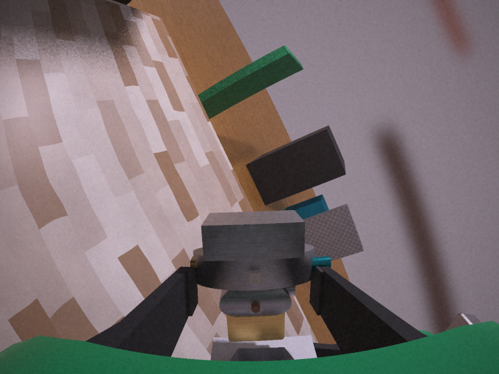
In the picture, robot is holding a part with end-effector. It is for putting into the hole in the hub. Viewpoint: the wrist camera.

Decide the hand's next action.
Tilt the part's tail end 3° to the right and 8° toward the viewer, pivoting on its tip. Move the part 3.4 mm to the right and 6.3 mm toward the viewer. Then slide it straight in.

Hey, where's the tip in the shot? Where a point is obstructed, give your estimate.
x=256, y=337

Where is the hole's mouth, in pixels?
x=261, y=354

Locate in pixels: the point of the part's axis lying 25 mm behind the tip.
x=255, y=299

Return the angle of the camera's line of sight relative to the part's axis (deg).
52

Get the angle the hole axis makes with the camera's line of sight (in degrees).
40

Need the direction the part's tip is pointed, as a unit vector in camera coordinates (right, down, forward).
[0.03, 0.99, 0.11]

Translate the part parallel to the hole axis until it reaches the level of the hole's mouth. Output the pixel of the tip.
x=256, y=346

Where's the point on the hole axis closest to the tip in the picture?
x=262, y=345

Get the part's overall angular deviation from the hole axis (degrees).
9
